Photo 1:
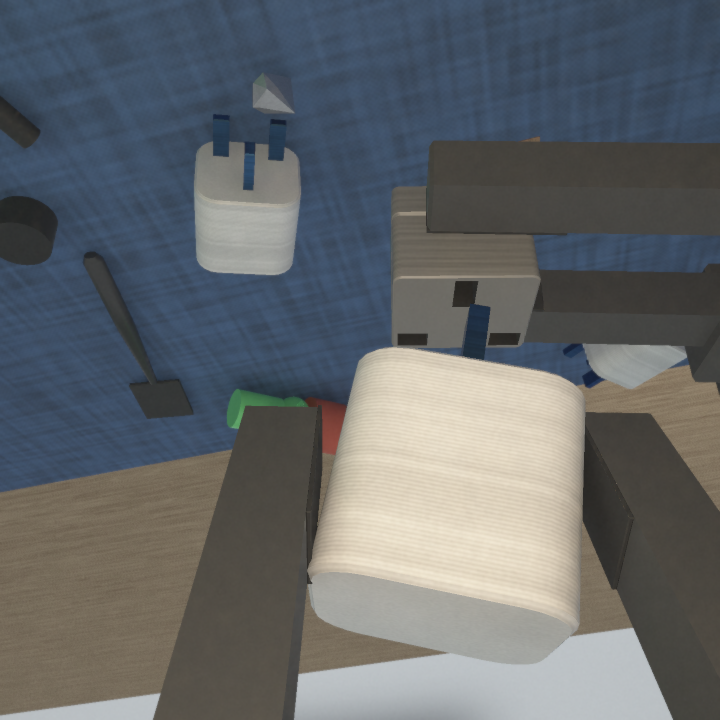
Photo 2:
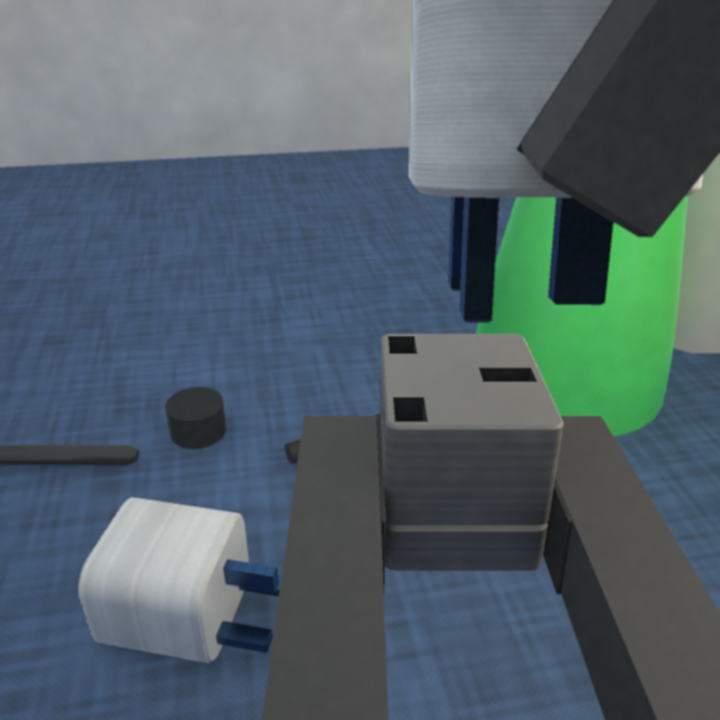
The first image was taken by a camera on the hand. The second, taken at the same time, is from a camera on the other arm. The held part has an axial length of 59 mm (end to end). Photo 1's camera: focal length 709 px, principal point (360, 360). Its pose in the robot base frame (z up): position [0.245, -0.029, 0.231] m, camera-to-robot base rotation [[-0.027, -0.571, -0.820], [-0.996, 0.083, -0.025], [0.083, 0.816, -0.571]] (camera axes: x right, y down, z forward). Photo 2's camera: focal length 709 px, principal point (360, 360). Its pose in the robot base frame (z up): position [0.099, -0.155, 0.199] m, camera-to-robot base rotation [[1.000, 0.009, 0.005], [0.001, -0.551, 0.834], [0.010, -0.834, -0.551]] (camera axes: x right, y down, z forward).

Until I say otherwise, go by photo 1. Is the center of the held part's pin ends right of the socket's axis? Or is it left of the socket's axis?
Right

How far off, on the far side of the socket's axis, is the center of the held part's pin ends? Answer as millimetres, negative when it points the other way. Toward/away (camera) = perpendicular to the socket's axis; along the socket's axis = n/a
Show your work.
Photo 1: tip at (472, 337), socket at (461, 315)
Photo 2: tip at (527, 302), socket at (462, 374)
Let g be the gap along the axis, d the offset away from photo 1's camera, and s the offset to the right in photo 1
s ≈ 1.8 mm
In photo 1 it looks 4.9 mm out along the axis: 0.79 g + 0.61 d = 4.9
In photo 2 it looks 9.3 mm across the axis (right is positive): -0.95 d + 0.31 s = 9.3
Solving: g = 13.3 mm, d = -9.2 mm
Answer: -9.2

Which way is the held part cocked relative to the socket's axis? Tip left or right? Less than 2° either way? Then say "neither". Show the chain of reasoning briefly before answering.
Tip at (472, 337)
50 mm back along its center line: (439, 571)
If it were straight, that would be at (494, 577)
The difference has a component of 54.6 px left
At about 5.95 px/mm, that's 54.6 / 5.95 = 9.2 mm
Its back end leans asin(9.2 / 50) = 11° that way, so its tip points right
Answer: Right

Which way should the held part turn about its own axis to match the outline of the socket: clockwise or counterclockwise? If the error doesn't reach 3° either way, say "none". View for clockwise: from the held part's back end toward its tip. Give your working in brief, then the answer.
Across its tip, its midline runs from (405, 326) to (540, 349)
Matched to the socket, that would run from (405, 328) to (540, 347)
So it's rolled about 2° clockwise
Answer: none

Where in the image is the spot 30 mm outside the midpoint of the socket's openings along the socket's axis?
(471, 430)

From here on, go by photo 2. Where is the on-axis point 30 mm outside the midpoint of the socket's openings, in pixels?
(476, 196)

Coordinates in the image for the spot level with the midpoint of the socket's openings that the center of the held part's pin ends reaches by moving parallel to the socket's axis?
(518, 375)

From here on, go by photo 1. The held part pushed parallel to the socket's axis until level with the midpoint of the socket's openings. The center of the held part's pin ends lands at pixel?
(467, 288)
